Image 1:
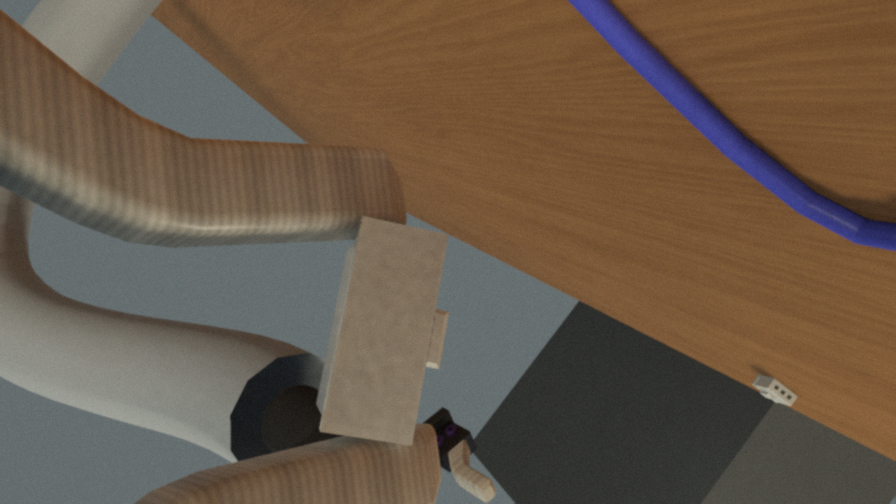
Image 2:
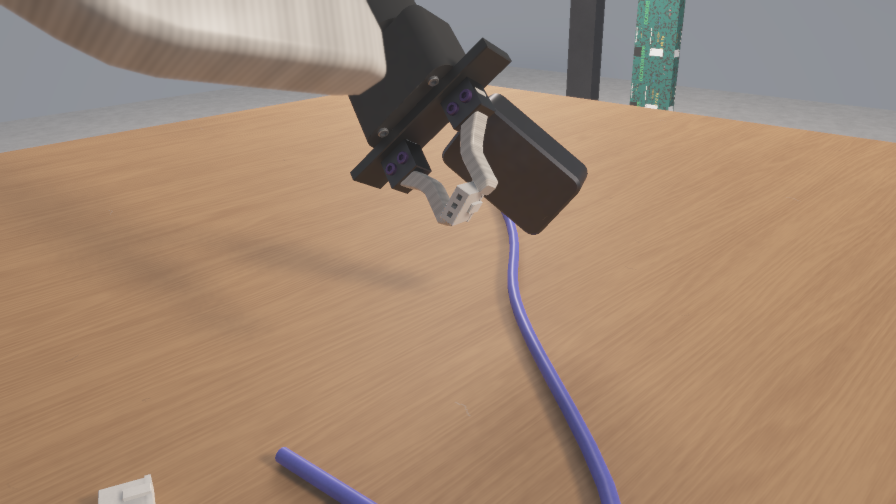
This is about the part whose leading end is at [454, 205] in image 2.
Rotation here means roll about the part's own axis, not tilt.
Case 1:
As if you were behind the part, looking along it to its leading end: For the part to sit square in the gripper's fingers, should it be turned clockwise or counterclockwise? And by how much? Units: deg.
counterclockwise, 18.2 degrees
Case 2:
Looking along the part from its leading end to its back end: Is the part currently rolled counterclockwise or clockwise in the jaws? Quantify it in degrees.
counterclockwise, 18.2 degrees
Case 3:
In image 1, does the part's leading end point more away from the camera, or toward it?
away
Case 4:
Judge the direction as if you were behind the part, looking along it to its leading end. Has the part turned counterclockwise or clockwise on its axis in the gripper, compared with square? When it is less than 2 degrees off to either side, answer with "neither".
clockwise
